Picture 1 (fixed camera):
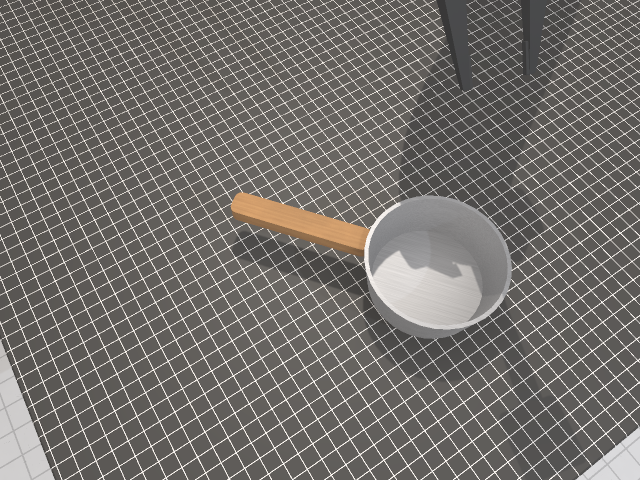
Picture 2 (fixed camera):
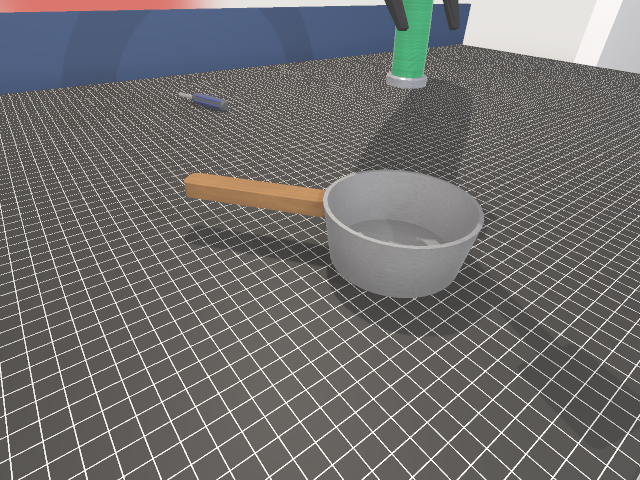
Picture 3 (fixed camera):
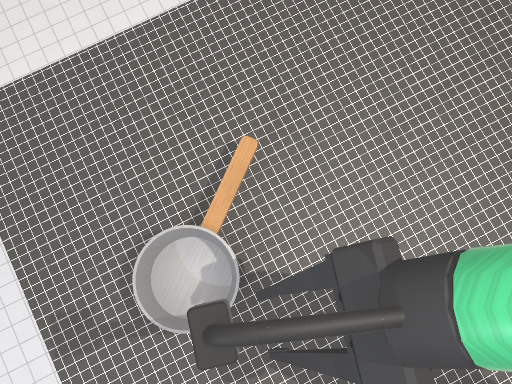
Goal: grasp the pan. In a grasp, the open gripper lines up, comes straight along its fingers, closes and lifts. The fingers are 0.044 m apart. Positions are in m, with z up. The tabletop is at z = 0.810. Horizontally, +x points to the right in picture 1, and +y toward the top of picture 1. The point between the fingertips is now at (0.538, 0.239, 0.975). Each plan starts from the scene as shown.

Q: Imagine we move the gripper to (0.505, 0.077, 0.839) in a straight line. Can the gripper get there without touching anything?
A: No.

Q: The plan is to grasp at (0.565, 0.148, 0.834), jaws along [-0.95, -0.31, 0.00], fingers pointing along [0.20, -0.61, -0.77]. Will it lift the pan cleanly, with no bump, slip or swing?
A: No.
